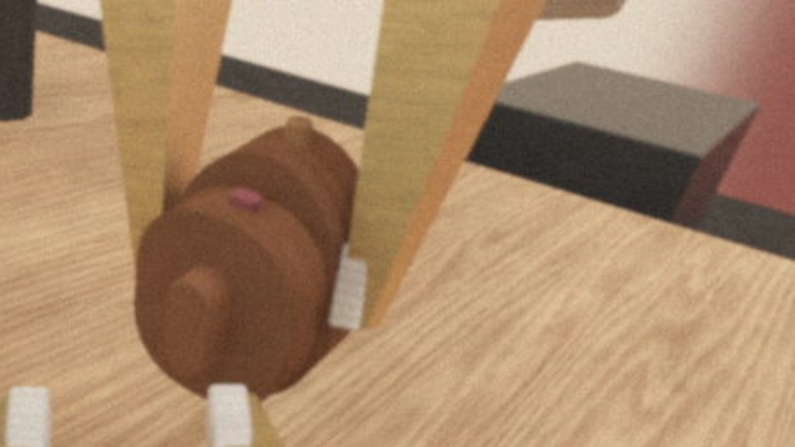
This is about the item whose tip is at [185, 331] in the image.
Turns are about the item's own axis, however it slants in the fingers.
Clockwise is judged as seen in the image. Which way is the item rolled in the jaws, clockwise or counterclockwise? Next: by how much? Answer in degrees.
clockwise, 14°
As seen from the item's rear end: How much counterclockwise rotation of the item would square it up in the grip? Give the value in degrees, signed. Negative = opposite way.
-14
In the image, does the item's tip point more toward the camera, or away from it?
toward
